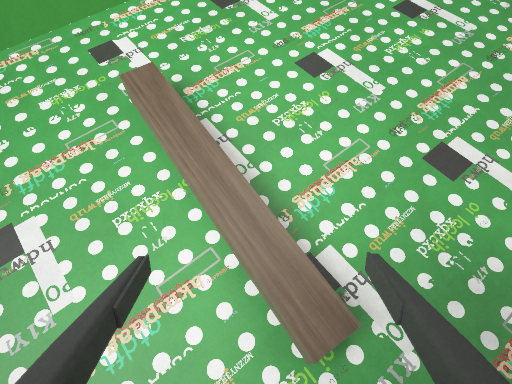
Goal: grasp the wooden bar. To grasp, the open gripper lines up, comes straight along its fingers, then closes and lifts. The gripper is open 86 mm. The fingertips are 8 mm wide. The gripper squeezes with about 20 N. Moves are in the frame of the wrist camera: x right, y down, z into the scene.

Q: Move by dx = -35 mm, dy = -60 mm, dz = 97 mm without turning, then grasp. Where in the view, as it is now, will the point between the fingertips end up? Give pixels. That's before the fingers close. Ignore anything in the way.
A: (208, 147)

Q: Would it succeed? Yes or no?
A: No

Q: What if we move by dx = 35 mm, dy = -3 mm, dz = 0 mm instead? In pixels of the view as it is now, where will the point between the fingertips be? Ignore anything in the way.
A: (344, 254)

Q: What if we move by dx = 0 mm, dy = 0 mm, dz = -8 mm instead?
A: (257, 267)

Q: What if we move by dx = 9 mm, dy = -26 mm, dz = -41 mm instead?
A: (291, 200)

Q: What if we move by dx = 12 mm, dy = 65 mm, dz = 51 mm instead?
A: (279, 357)

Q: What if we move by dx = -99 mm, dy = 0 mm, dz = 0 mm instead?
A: (11, 262)

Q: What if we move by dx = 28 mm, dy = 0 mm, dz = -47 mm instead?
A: (373, 304)

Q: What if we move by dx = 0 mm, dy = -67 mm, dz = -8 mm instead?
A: (257, 87)
